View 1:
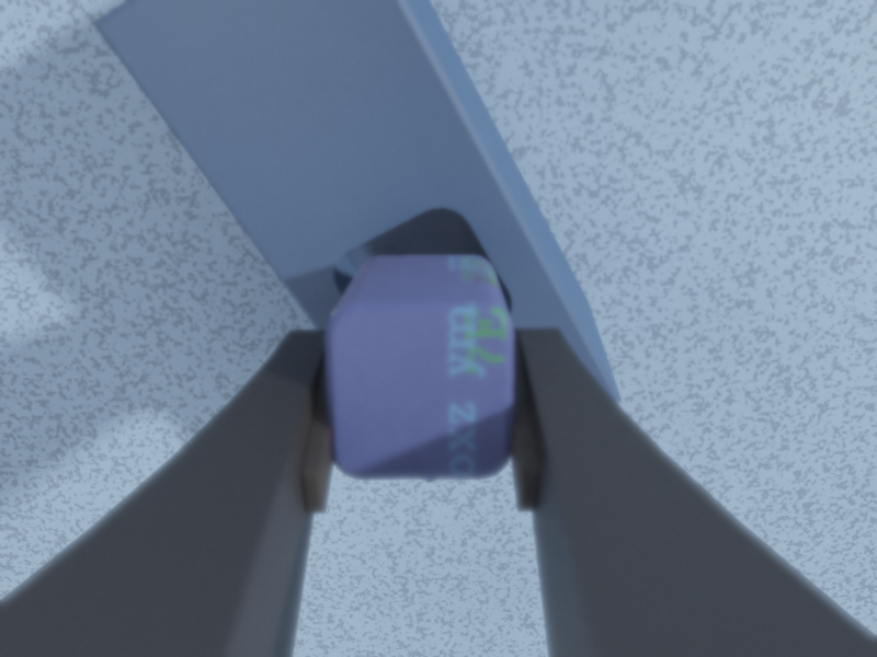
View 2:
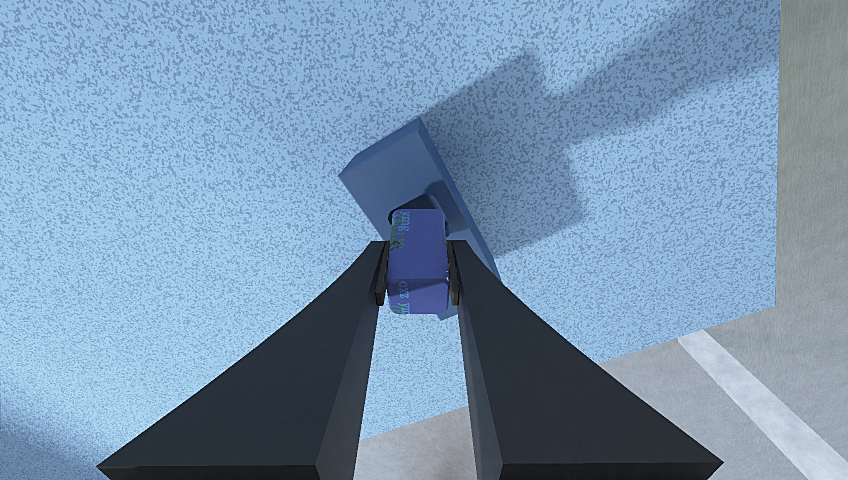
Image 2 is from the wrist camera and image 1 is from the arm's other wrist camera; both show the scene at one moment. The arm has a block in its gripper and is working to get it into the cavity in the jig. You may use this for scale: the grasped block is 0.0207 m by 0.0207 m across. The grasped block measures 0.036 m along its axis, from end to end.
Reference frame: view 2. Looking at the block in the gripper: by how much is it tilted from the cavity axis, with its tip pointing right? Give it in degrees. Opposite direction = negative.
-1.5
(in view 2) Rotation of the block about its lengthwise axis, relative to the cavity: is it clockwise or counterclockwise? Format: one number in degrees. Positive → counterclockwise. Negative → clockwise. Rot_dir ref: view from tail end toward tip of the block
-28.4
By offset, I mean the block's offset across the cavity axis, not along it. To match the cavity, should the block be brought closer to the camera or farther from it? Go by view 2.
Farther
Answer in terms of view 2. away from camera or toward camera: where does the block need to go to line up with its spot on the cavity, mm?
away from camera, 1.9 mm
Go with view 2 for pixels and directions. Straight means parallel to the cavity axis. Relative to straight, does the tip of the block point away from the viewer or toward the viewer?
toward
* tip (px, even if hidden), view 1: (427, 321)
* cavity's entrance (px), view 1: (423, 291)
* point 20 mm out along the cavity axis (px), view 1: (422, 358)
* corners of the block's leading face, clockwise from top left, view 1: (362, 260), (490, 259), (489, 381), (366, 382)
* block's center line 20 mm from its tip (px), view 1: (423, 357)
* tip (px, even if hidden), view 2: (418, 226)
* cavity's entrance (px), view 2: (420, 224)
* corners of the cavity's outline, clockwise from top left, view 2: (383, 214), (430, 189), (455, 233), (410, 254)
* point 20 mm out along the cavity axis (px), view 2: (419, 247)
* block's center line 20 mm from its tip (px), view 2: (418, 263)
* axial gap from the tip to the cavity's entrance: 6.4 mm
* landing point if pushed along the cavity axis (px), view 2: (418, 220)
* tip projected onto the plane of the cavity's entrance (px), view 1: (427, 301)
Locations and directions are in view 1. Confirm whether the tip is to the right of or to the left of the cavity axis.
right
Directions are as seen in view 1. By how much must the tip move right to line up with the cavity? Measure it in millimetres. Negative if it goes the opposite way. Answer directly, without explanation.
-0.6
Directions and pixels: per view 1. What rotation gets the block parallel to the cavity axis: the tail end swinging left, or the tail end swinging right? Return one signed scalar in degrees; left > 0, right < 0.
-1.2
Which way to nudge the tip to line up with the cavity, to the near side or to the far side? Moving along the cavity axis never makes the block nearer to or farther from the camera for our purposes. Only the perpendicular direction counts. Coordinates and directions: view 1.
near side
